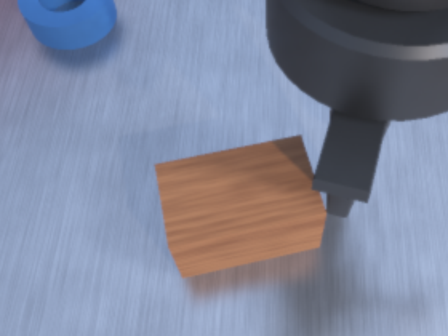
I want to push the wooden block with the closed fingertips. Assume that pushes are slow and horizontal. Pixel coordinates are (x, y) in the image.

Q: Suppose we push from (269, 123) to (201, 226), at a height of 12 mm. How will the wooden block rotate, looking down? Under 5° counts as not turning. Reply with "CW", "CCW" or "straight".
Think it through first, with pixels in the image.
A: In the image, it goes mostly down.
The center of mass is at (240, 207). Projected to the push's height, it's at (241, 214).
The push's line passes left of the center of mass.
Pushing down, left of the center of mass, turns it counterclockwise.
Answer: CCW
